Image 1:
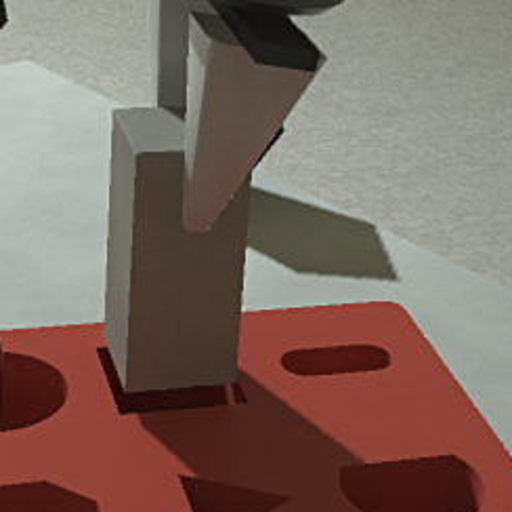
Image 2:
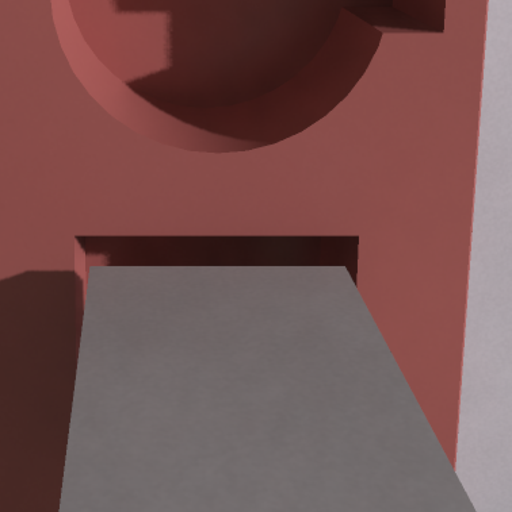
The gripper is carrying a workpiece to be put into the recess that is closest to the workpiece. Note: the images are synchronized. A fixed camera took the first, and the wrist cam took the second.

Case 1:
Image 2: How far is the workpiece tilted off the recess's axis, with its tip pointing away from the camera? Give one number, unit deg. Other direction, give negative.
0
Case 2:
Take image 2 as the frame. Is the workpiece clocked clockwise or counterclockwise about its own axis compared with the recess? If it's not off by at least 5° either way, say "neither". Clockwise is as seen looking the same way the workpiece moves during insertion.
neither
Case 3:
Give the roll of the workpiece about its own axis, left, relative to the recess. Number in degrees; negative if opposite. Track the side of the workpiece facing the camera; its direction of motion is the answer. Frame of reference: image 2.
0
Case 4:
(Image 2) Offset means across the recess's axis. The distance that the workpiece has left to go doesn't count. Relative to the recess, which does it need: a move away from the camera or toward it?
away
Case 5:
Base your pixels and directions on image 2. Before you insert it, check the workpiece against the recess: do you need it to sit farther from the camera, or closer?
Farther
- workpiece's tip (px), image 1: (168, 360)
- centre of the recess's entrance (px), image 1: (170, 374)
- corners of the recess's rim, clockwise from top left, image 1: (95, 347), (216, 337), (248, 402), (119, 415)
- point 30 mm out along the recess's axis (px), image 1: (175, 289)
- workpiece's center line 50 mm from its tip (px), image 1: (176, 214)
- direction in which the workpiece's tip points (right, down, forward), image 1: [-0.09, 0.92, 0.38]
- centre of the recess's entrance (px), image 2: (214, 366)
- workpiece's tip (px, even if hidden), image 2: (215, 380)
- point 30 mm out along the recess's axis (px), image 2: (236, 506)
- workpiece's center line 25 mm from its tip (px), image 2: (233, 500)
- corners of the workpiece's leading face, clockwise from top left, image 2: (95, 269), (338, 269), (329, 486), (97, 486)
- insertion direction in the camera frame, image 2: [0.00, -0.18, 0.98]
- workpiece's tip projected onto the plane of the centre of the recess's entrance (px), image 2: (212, 359)
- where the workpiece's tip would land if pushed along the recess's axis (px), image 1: (167, 375)
